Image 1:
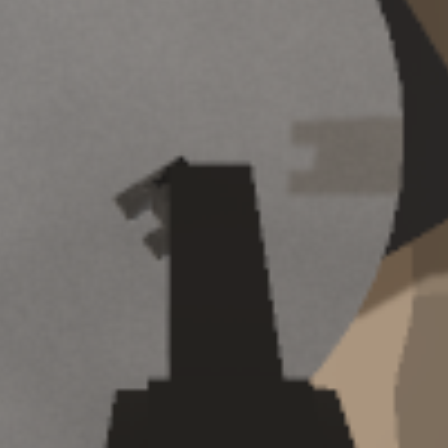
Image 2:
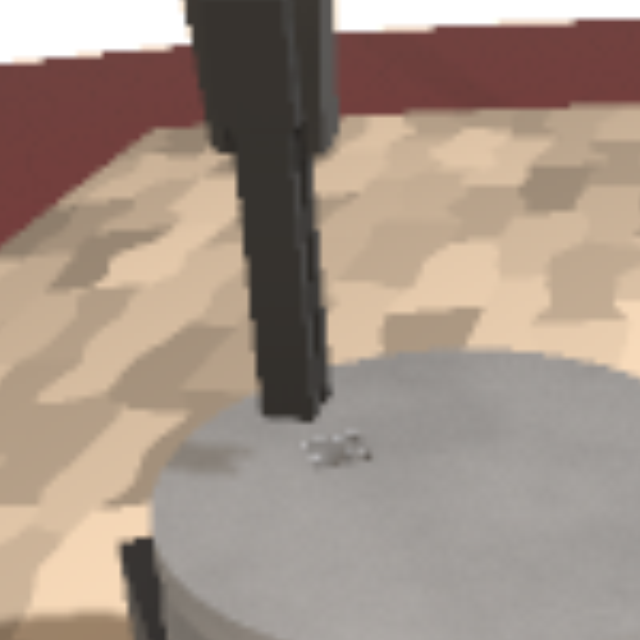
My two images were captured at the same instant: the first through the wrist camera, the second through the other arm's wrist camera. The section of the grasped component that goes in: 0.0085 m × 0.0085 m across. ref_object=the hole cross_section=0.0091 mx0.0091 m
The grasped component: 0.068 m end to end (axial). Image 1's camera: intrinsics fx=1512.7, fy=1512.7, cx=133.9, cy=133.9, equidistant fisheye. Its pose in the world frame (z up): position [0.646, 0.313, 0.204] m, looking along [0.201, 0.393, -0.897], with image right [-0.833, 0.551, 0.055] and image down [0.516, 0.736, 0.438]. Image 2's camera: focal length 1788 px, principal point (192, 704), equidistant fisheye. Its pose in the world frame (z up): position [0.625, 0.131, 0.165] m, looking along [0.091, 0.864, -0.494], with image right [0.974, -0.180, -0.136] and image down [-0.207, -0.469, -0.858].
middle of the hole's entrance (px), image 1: (170, 209)
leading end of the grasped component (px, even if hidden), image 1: (208, 199)
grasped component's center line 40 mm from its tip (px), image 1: (223, 397)
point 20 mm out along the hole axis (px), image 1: (172, 288)
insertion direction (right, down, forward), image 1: [0.01, -0.34, 0.94]
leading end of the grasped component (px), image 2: (297, 408)
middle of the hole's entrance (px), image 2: (336, 451)
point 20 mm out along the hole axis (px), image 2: (326, 337)
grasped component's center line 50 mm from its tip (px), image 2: (267, 97)
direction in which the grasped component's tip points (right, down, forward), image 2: [0.11, 0.80, 0.59]
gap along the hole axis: 10.0 mm
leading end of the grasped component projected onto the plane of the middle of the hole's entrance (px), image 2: (302, 465)
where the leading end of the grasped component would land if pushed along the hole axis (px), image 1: (205, 164)

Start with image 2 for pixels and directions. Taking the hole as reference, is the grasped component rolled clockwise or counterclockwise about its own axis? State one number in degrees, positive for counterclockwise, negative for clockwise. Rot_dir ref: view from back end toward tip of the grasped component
-34

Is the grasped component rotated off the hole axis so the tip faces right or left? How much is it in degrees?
0 degrees

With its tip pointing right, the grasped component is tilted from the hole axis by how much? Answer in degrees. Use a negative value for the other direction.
0

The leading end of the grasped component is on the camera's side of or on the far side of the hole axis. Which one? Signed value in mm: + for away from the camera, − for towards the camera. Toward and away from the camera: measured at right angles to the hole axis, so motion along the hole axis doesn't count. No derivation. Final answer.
-3.6
